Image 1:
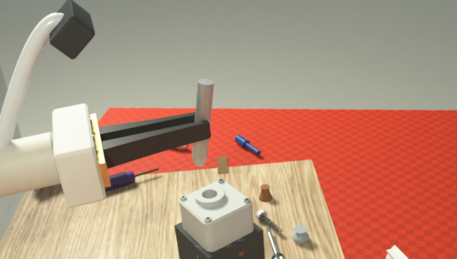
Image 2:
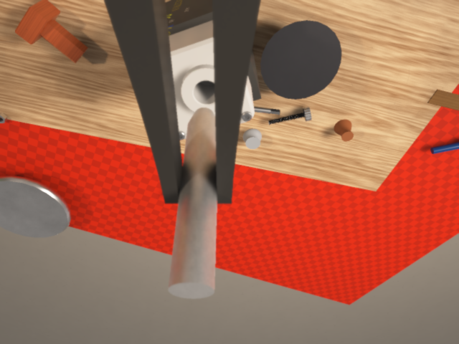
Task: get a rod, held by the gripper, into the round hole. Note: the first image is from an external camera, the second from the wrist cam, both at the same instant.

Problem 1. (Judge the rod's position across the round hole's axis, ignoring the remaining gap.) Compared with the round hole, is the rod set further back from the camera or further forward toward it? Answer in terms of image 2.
Further forward
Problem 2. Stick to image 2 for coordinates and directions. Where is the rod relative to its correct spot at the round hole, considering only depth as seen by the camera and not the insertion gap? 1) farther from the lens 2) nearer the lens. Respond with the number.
2
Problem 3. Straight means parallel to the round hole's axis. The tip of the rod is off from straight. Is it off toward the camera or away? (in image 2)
toward
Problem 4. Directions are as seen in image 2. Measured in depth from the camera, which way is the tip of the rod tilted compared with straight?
Toward the camera
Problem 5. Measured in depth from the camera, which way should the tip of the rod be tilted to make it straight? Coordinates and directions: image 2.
Away from the camera
